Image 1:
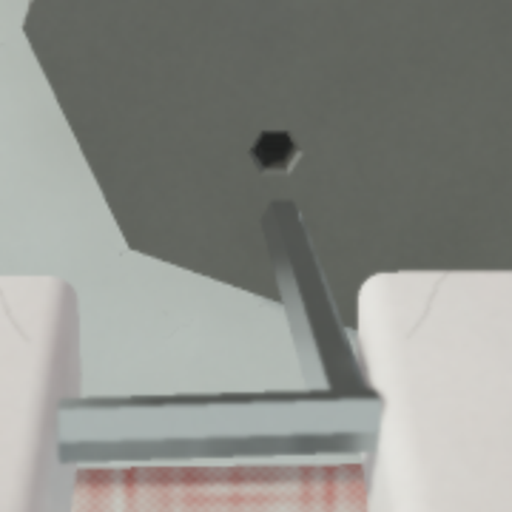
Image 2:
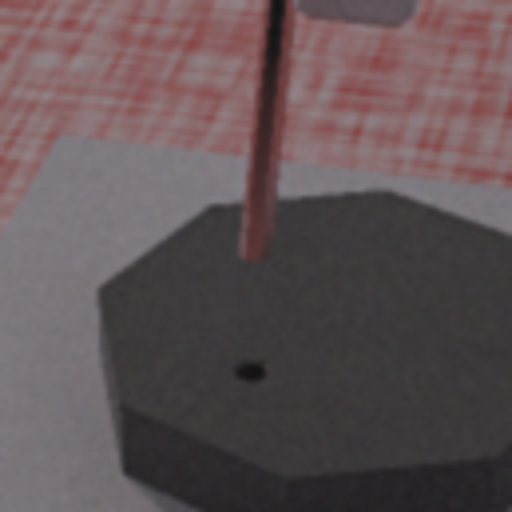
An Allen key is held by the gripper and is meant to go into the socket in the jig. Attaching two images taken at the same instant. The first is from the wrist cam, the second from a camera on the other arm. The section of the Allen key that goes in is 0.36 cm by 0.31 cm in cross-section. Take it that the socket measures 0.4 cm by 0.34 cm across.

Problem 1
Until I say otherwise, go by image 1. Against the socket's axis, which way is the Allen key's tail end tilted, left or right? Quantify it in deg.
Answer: right, 3°

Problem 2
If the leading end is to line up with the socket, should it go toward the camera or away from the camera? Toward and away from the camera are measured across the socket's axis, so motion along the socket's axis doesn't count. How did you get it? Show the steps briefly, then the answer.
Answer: Image 1: leading end at (282, 218), socket at (275, 152)
Image 2: leading end at (254, 257), socket at (252, 370)
Let g be the gap along the axis, d the offset away from image 1's camera, and s the offset to the right in image 1
s ≈ 0.1 mm
In image 1 it looks 5.4 mm out along the axis: 0.4 g + 0.91 d = 5.4
In image 2 it looks 12.5 mm out along the axis: 0.81 g - 0.59 d - 0.09 s = 12.5
Solving: g = 15.0 mm, d = -0.6 mm
So: away

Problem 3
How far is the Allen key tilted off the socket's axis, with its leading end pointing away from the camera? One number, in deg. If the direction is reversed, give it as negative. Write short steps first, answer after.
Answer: Leading end at (282, 218)
30 mm back along its center line: (318, 332)
If it were straight, that would be at (297, 417)
The difference has a component of 78.4 px toward the camera
At about 13.39 px/mm, that's 78.4 / 13.39 = 5.9 mm
Its tail end leans asin(5.9 / 30) = 11° that way, so its leading end points away from the camera
So: 11
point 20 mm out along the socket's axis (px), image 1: (283, 255)
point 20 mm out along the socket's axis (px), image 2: (253, 222)
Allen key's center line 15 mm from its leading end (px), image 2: (267, 128)
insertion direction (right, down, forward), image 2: [0.02, 0.79, 0.62]
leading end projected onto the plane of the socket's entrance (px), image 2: (253, 366)
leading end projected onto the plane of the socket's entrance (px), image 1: (276, 145)

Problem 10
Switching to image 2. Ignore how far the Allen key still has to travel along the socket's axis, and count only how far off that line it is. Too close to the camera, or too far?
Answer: Too far.

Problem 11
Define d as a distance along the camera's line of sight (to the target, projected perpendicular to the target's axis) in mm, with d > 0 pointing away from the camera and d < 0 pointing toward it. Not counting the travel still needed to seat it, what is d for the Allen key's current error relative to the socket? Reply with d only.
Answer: 0.7
